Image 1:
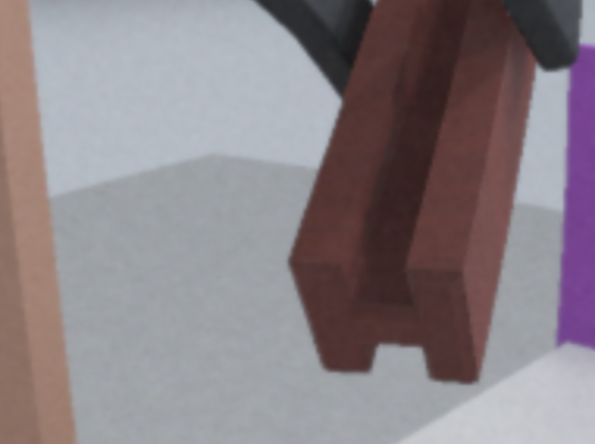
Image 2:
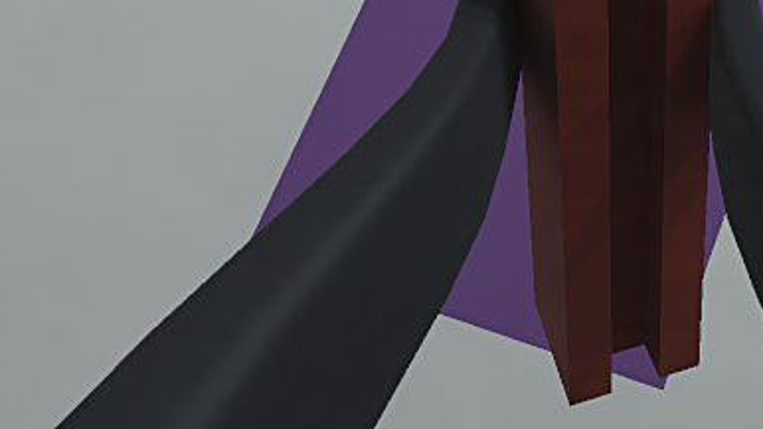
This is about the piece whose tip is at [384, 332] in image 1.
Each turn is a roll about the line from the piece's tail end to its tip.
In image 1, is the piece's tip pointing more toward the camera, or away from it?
toward

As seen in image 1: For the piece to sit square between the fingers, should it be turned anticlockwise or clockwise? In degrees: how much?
anticlockwise, 20°
